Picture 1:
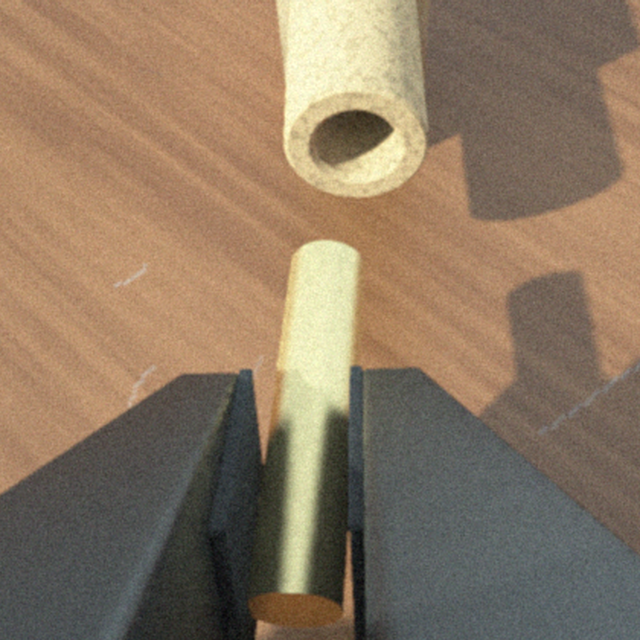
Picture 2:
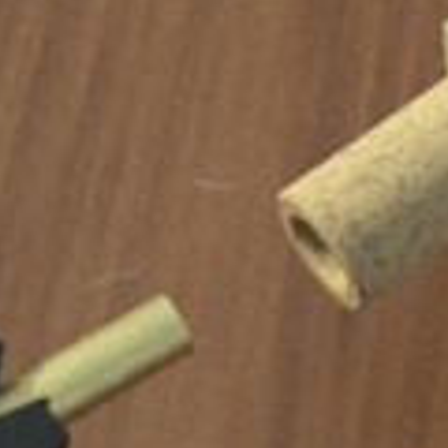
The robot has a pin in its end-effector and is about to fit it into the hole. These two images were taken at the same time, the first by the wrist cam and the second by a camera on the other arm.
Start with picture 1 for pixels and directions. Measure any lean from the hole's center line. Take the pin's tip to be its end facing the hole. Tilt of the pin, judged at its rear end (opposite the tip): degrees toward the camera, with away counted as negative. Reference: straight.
3°
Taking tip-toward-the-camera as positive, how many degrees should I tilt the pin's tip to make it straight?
3 degrees
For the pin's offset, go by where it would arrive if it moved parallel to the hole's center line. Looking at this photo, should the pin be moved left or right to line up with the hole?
It should be moved right.
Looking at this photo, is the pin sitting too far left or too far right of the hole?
It's sitting too far left.
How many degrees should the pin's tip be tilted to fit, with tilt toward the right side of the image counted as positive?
-4°
